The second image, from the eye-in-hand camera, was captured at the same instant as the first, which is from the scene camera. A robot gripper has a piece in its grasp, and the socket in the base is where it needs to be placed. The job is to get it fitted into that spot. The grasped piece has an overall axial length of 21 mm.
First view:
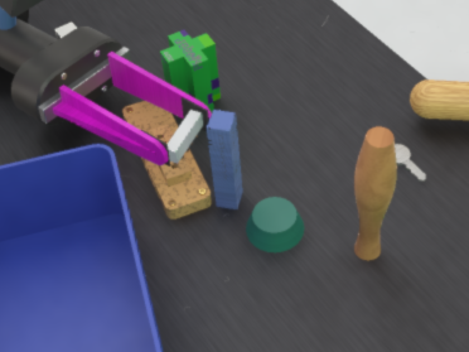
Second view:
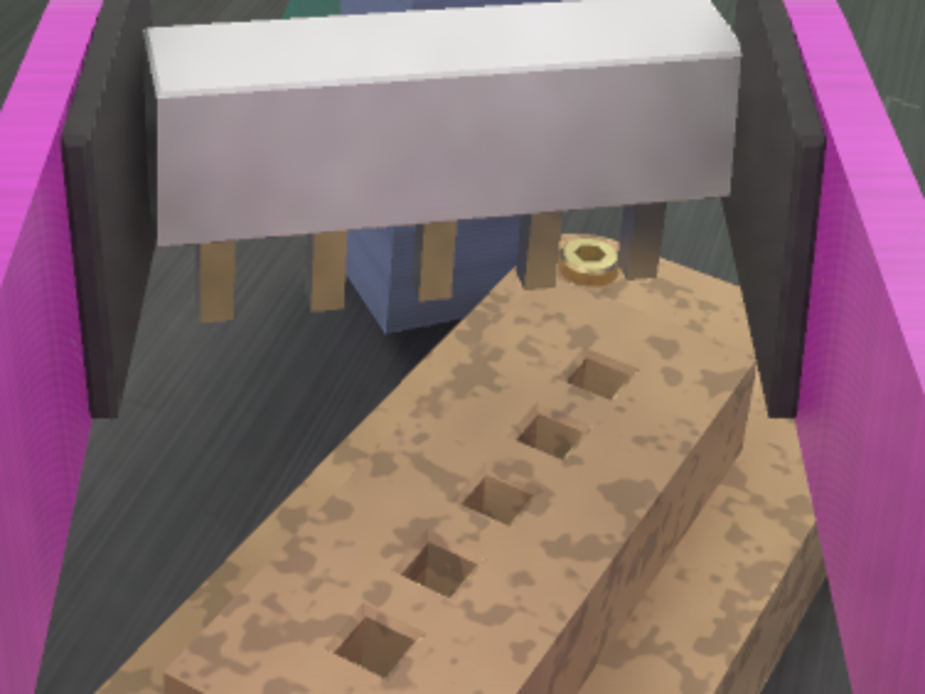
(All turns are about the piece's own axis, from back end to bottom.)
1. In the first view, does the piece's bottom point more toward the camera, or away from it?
Away
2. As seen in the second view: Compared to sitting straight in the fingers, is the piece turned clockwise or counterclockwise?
Counterclockwise
